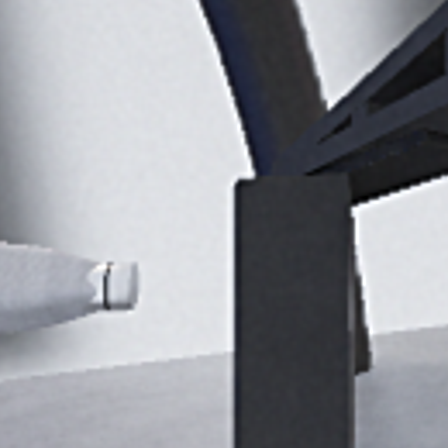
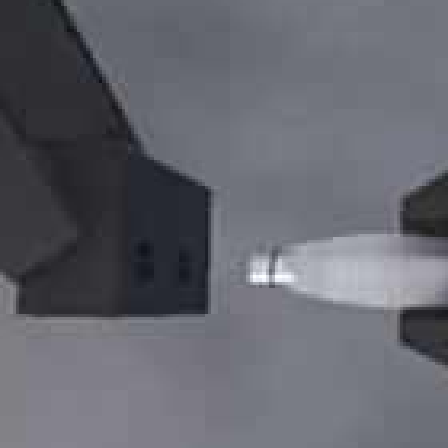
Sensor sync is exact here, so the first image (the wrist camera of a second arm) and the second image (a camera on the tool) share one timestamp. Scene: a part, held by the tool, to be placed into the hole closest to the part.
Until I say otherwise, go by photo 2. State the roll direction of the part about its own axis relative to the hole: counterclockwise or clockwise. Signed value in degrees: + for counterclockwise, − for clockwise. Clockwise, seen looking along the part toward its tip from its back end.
27

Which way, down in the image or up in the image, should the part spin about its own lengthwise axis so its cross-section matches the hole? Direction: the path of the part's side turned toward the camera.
Up

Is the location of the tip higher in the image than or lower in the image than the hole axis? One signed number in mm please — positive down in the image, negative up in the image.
0.3

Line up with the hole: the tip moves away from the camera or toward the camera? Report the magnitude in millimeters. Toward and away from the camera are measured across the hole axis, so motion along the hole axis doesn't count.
Away, 0.5 mm
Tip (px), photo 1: (134, 286)
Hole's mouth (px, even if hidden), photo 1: (250, 287)
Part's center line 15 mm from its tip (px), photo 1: (42, 287)
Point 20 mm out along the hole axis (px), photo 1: (126, 289)
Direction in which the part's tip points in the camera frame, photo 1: [1.00, 0.00, -0.09]
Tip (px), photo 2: (254, 267)
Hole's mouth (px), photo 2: (145, 263)
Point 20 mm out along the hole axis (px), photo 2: (262, 265)
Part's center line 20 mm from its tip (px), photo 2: (373, 269)
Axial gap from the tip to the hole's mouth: 18.7 mm
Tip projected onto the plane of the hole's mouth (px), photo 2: (144, 264)
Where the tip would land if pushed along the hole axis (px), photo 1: (251, 284)

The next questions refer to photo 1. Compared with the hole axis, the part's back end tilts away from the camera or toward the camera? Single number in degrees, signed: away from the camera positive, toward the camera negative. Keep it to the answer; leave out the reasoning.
0
